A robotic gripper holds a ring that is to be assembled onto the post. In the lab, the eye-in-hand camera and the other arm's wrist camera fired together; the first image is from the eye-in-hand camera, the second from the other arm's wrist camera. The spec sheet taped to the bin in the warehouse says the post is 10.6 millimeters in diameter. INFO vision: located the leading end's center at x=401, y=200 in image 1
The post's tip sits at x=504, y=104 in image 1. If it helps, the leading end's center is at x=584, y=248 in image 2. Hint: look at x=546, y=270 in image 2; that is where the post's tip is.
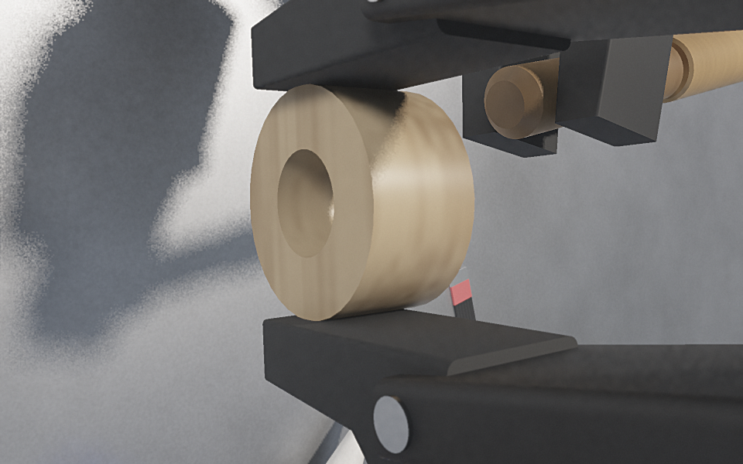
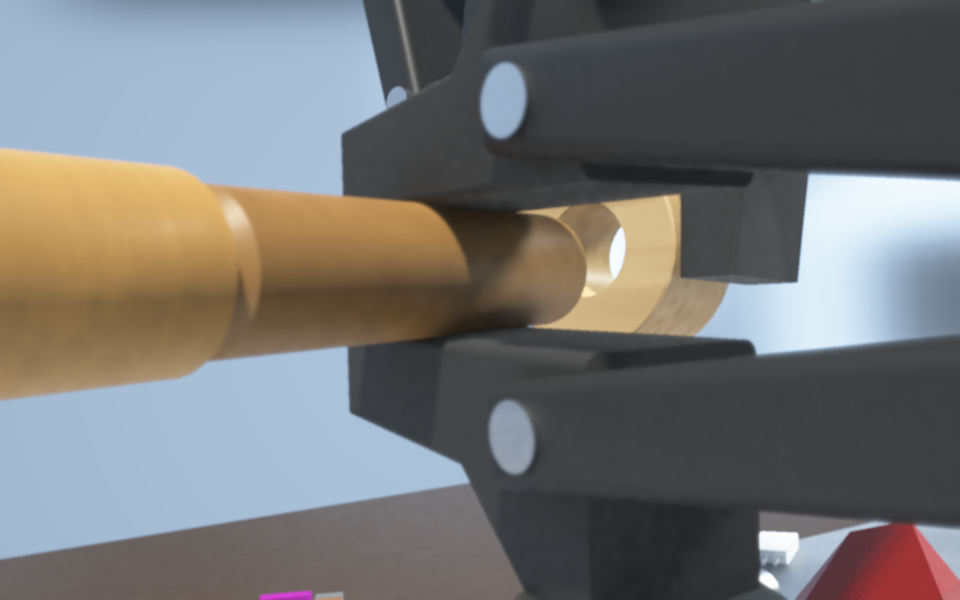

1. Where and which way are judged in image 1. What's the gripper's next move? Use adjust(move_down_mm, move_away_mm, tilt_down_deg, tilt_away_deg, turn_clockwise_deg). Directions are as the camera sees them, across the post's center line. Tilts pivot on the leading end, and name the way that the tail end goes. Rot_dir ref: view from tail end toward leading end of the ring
adjust(-8.6, 2.0, 12, -3, 0)
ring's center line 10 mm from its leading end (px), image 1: x=331, y=202
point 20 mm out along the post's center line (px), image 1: x=406, y=126
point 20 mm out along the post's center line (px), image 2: x=628, y=269
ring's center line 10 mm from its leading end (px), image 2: x=630, y=254
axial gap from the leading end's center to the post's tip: 25.9 mm
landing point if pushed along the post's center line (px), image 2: x=472, y=245
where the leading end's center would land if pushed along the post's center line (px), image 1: x=530, y=160
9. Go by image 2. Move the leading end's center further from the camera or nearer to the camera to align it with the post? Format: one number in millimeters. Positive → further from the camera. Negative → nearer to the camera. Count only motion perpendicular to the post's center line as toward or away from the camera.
-8.5
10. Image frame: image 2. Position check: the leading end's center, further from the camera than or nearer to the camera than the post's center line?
further
